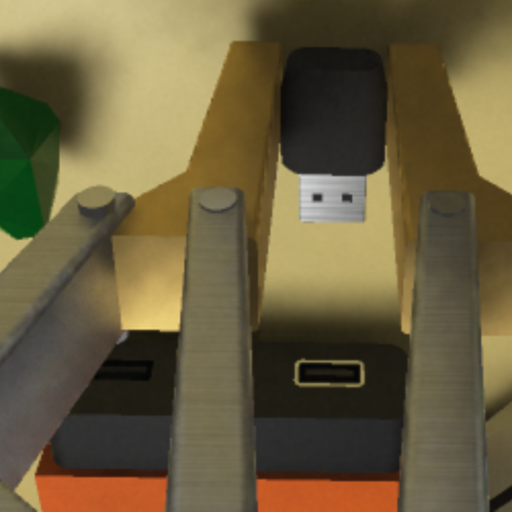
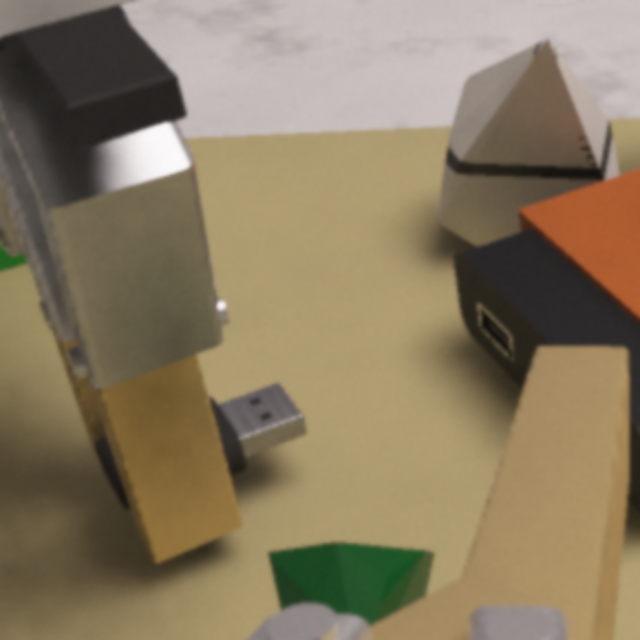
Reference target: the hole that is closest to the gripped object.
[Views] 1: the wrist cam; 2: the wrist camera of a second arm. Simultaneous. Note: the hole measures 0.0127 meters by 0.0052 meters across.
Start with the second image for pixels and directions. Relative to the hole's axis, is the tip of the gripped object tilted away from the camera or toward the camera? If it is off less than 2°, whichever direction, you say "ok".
ok
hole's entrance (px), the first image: (329, 373)
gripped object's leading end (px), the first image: (331, 215)
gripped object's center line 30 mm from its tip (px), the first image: (334, 73)
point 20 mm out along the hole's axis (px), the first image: (330, 299)
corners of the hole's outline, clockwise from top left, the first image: (298, 362), (360, 363), (360, 384), (297, 383)
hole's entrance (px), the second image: (495, 331)
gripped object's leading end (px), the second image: (293, 407)
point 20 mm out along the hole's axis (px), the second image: (398, 367)
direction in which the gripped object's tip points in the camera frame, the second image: [0.84, -0.33, 0.44]
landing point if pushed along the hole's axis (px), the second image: (495, 332)
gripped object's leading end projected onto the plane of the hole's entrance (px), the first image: (329, 372)
